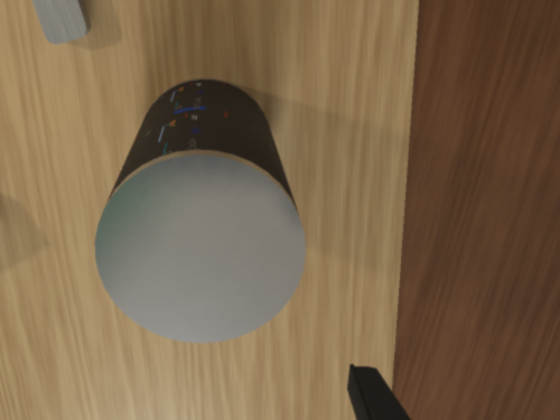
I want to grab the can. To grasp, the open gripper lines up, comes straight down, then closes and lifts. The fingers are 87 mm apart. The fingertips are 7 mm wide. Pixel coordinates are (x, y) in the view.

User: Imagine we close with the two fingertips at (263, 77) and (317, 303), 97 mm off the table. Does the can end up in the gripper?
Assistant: No.
